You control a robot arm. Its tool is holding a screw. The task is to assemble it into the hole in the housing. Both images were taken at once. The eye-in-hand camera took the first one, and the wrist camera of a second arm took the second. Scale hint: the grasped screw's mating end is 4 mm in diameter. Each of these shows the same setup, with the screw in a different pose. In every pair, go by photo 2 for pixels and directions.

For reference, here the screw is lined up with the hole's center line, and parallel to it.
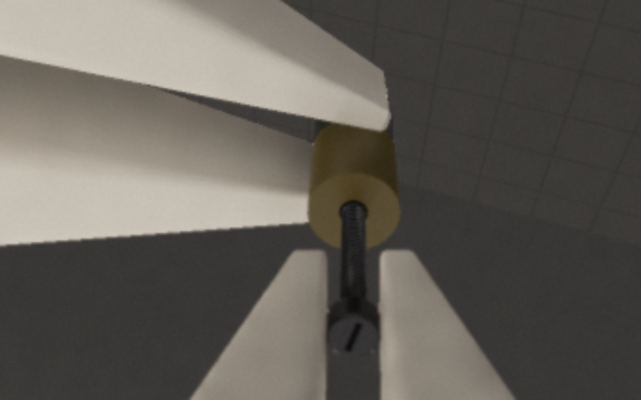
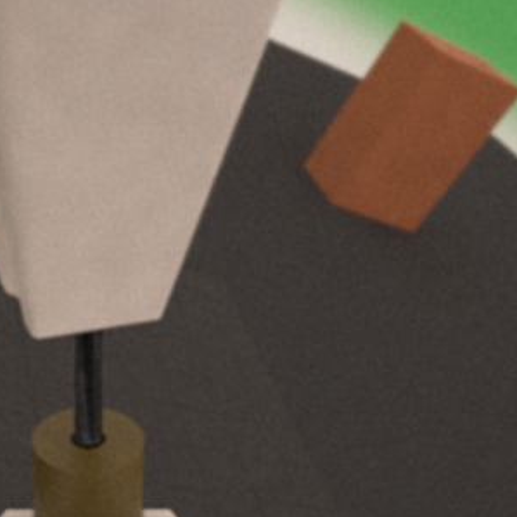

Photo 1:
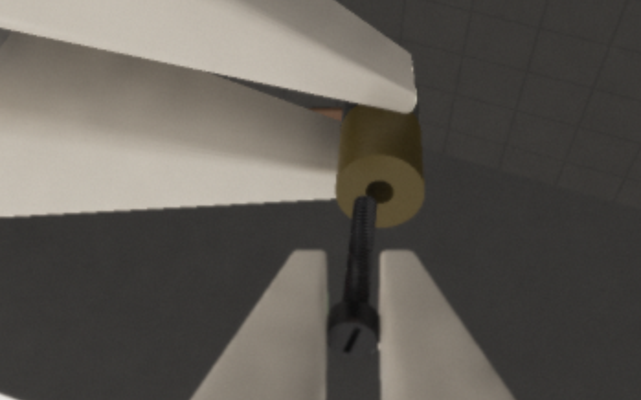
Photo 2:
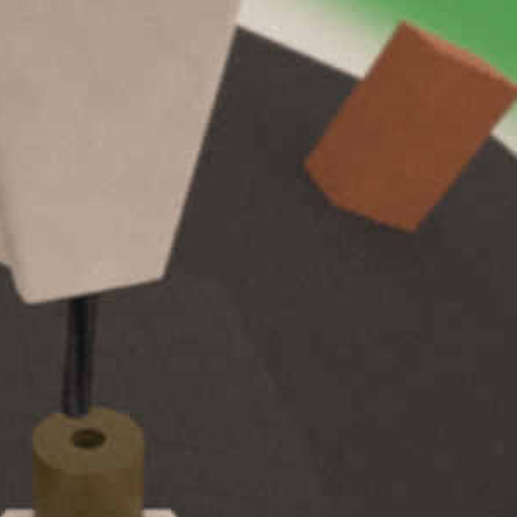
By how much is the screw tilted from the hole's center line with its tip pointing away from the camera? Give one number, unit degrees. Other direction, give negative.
1
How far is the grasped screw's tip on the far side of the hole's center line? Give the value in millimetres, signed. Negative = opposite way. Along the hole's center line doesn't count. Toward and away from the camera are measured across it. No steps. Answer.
-3
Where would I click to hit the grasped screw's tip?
(75, 411)
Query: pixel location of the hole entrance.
(88, 438)

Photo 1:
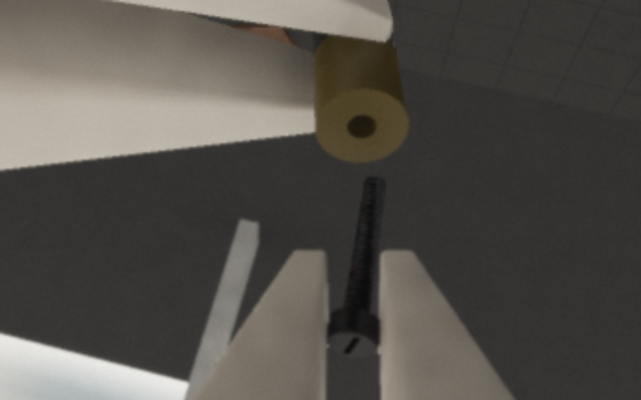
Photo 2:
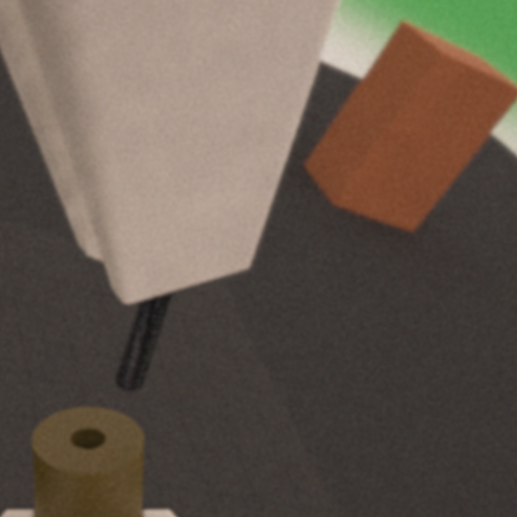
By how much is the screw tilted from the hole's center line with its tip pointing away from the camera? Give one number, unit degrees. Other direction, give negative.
7
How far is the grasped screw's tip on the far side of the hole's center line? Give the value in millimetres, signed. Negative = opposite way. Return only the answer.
4
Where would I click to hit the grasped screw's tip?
(128, 384)
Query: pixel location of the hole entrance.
(88, 438)

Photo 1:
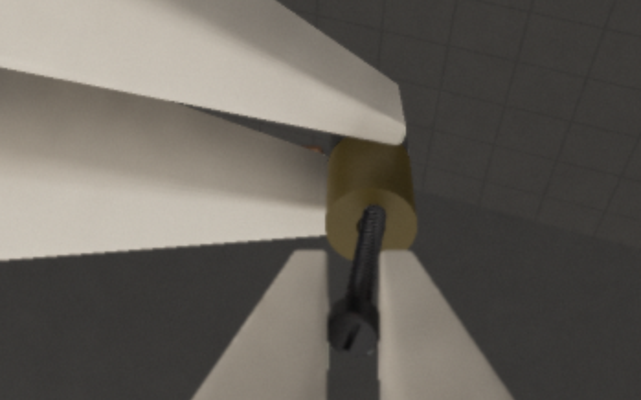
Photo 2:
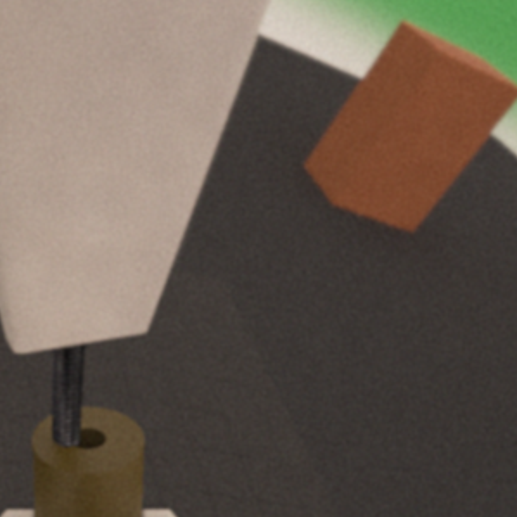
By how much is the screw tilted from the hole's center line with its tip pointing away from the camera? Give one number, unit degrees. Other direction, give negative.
7
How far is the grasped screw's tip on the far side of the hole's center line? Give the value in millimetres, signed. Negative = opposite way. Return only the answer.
0
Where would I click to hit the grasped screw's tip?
(66, 437)
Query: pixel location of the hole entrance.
(88, 438)

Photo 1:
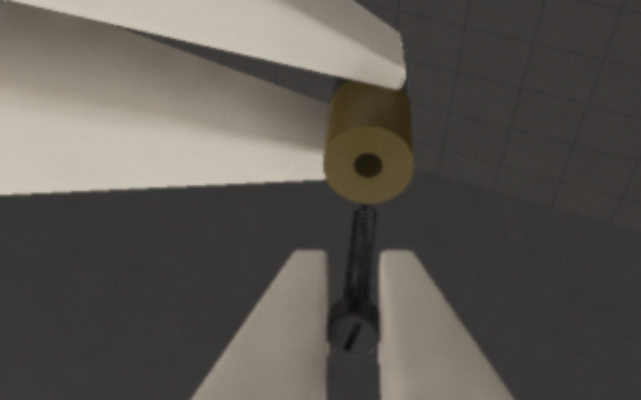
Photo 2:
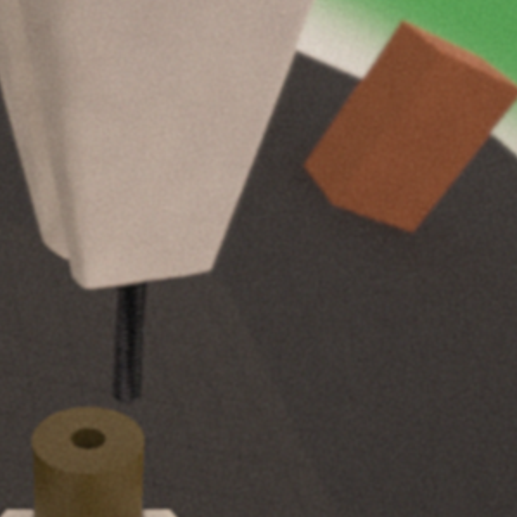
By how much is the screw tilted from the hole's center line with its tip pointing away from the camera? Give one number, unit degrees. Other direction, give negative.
2
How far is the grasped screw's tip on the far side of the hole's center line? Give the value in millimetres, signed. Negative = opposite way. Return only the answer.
2
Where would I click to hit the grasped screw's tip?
(126, 395)
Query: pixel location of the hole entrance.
(88, 438)
